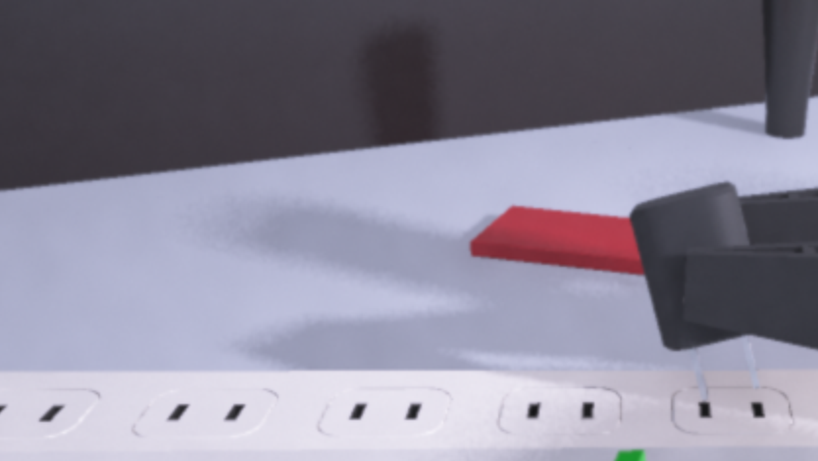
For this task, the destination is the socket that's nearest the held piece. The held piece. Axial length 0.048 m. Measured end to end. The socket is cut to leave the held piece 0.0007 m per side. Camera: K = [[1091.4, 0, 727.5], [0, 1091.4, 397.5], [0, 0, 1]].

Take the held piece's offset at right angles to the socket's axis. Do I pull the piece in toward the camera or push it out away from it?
Pull it in toward the camera, 4 mm.
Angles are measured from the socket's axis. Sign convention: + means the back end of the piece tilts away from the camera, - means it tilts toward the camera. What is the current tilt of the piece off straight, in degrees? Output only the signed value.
+14
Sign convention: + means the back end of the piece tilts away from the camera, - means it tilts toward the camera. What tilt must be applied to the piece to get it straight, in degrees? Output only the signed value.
-14
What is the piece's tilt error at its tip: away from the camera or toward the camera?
The tip is off by 14° toward the camera.
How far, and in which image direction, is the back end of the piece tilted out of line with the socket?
16° to the left
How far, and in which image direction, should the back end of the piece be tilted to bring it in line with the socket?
16° to the right
